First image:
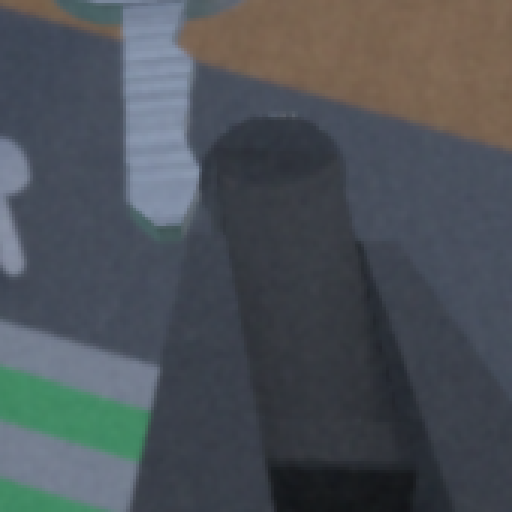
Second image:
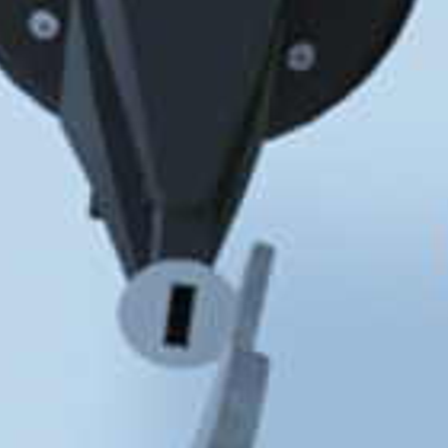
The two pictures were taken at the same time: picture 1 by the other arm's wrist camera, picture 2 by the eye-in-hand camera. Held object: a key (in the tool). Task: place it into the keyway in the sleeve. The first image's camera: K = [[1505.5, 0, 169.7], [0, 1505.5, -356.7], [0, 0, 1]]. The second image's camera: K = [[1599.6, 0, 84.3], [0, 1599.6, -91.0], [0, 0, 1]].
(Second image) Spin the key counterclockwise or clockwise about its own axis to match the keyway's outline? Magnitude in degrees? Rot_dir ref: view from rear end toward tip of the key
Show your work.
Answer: Across its tip, its midline runs from (248, 255) to (268, 262)
Matched to the keyway, that would run from (248, 256) to (269, 260)
So it's rolled about 10° clockwise
Answer: Counterclockwise, 10°
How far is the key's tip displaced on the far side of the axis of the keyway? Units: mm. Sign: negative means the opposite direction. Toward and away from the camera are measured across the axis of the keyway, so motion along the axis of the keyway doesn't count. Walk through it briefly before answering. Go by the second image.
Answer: The second image: tip at (258, 258), keyway at (179, 315)
The first image: tip at (169, 233), keyway at (272, 178)
Let g be the gap along the axis, d the offset away from the second image's camera, and s the offset to the right in the second image
s ≈ 8.2 mm
In the second image it looks -6.0 mm out along the axis: 0.54 g + 0.84 d - 0.04 s = -6.0
In the first image it looks -3.2 mm out along the axis: 0.62 g - 0.29 d - 0.73 s = -3.2
Solving: g = 1.0 mm, d = -7.4 mm
Answer: -7.4
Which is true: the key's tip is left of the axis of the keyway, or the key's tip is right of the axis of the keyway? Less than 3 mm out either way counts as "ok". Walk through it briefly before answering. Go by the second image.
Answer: Tip at (258, 258), keyway at (179, 315)
Gap along the axis ≈ 1.0 mm
Pushed straight in, it lands at (258, 253)
Its miss has a component of 79.4 px right
Scale that way ≈ 9.64 px/mm
Offset = 79.4 / 9.64 = 8.2 mm
Answer: Right
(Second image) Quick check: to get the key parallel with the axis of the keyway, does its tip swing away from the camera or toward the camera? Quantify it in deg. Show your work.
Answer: If it were straight, the key would be seen about 31° from end-on
It's seen about 30° from end-on
Its rear end leans 31 - 30 = 1° toward the camera, so its tip points away from the camera
Answer: Toward, 1°
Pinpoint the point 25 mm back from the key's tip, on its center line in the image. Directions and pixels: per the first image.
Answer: (159, 41)
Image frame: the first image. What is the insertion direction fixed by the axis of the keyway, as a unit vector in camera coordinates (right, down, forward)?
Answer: [0.04, 0.32, -0.95]
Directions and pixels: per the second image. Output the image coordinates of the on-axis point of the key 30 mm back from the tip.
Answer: (217, 431)
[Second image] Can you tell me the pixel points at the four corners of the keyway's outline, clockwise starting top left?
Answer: (171, 282), (197, 285), (188, 348), (162, 345)
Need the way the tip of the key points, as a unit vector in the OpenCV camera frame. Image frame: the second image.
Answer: [0.22, -0.28, 0.93]
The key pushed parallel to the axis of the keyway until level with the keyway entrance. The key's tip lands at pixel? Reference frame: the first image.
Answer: (170, 240)
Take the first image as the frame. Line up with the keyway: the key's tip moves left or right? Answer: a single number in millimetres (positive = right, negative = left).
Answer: 9.7
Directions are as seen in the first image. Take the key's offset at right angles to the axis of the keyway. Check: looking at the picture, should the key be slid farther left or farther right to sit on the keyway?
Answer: Farther right
